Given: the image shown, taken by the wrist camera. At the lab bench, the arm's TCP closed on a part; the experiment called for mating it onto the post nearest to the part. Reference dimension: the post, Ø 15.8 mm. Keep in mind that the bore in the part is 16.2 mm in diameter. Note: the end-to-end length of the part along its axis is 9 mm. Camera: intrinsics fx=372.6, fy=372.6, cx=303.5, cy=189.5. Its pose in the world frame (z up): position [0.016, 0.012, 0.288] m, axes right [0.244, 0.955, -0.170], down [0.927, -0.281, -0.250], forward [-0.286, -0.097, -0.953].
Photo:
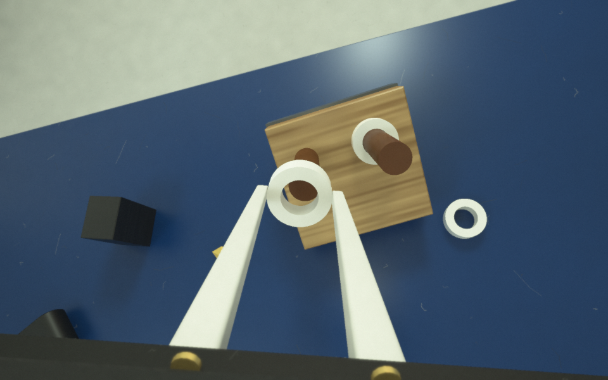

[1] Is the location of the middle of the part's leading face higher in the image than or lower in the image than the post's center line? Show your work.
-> Leading end at [300, 189], post at [305, 185]
Gap along the axis ≈ 11.7 mm
Pushed straight on, it lands at [300, 182]
Its miss has a component of 2.4 px up in the image
Scale that way ≈ 2.03 px/mm
Offset = 2.4 / 2.03 = 1.2 mm
So: Higher
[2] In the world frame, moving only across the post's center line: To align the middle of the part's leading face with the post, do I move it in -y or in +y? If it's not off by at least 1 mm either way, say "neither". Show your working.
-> Move right ≈ 2.0 mm, along [0.25, 0.96, -0.15]
Move down in the image ≈ 1.2 mm, along [0.82, -0.30, -0.49]
y: 2.0 × 0.96 + 1.2 × -0.3 = 1.6 mm
So: +y
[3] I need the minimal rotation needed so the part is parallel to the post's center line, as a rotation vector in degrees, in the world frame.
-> [-2, -7, 1]
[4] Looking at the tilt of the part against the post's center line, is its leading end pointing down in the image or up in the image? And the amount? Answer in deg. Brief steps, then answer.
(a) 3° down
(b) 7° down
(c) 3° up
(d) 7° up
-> Leading end at [300, 189]
10 mm back along its center line: [299, 198]
If it were straight, that would be at [299, 195]
The difference has a component of 3.0 px down in the image
At about 2.28 px/mm, that's 3.0 / 2.28 = 1.3 mm
Its back end leans asin(1.3 / 10) = 7° that way, so its leading end points up in the image
So: d
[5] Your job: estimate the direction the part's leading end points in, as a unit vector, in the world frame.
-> [-0.62, 0.04, -0.78]
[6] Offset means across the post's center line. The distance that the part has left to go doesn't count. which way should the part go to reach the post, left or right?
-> right
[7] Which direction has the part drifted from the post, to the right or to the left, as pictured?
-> It has drifted to the left.
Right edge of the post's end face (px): [321, 185]
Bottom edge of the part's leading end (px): [300, 217]
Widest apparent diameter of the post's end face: 33 px
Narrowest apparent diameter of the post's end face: 32 px
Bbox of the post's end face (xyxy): [288, 169, 321, 201]
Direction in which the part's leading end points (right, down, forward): [0.02, -0.39, 0.92]
